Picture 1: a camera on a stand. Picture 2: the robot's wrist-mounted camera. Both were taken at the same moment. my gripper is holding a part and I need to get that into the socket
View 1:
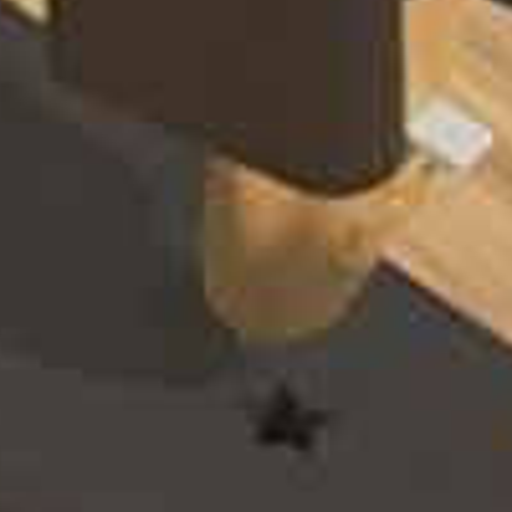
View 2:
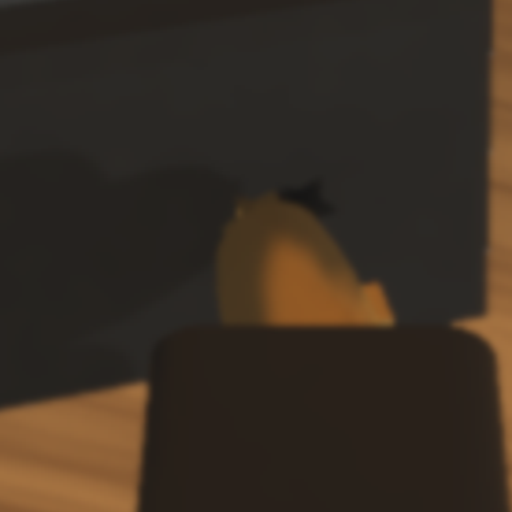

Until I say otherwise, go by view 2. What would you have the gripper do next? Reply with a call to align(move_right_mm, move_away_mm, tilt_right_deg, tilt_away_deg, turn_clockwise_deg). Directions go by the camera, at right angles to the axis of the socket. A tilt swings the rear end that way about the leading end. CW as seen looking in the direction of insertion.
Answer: align(3.4, 3.4, 0, -3, 0)
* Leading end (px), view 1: (264, 329)
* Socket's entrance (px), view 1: (284, 420)
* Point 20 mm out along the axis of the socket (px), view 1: (360, 187)
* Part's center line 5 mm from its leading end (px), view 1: (280, 275)
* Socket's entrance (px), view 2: (299, 207)
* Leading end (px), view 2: (255, 214)
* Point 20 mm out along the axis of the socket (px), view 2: (366, 375)
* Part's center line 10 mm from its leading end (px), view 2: (288, 301)
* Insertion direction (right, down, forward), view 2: [-0.25, -0.49, 0.83]
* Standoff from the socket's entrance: 2.9 mm
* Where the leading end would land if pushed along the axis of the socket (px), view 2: (247, 192)
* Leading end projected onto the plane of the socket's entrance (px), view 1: (254, 361)
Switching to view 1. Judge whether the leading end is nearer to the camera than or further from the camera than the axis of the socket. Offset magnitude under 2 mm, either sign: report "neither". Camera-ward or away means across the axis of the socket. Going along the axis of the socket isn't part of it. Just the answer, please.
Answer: Further
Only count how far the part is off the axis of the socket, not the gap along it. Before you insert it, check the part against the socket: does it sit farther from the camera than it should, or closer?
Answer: Farther
